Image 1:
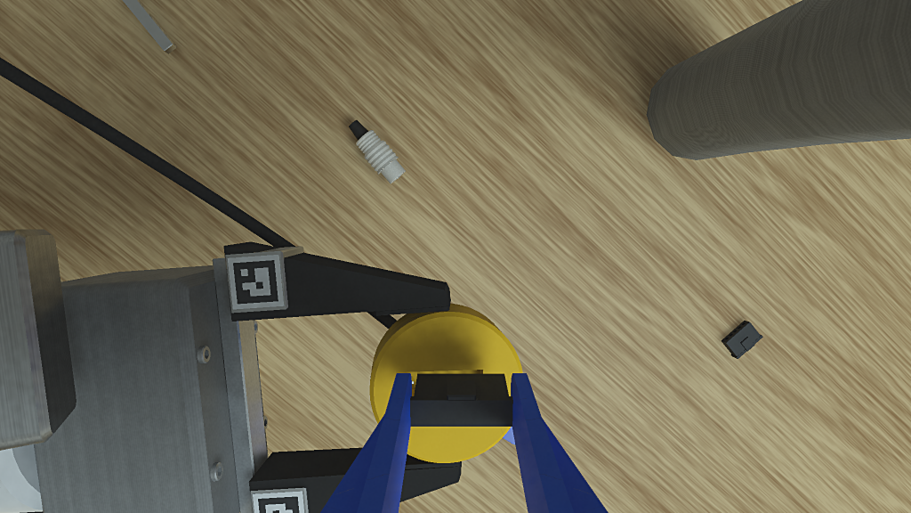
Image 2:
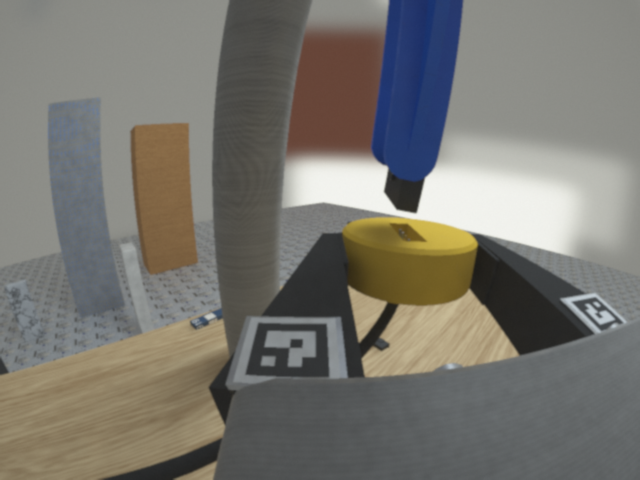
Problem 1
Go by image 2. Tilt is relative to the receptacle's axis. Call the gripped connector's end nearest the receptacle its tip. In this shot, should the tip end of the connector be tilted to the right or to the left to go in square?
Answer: It should be tilted to the right.
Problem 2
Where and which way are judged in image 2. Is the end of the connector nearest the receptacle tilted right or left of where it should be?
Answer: left
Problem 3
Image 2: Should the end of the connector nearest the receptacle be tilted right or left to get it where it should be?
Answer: right
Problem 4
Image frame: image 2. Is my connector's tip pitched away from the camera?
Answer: Yes.
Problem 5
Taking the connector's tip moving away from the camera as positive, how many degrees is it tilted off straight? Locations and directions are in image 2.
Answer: 4.5°
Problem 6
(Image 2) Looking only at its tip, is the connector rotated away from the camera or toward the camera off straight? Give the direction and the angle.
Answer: Away from the camera, 4.5°
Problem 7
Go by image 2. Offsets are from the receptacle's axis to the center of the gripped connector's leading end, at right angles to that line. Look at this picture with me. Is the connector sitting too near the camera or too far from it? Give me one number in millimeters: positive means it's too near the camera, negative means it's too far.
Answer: -4 mm
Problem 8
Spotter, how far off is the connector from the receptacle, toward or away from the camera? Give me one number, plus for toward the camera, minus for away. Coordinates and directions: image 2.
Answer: -4 mm
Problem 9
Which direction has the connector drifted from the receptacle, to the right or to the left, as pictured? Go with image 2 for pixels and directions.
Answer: It has drifted to the left.
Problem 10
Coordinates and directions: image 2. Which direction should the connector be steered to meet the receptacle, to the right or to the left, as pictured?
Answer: It should be steered to the right.
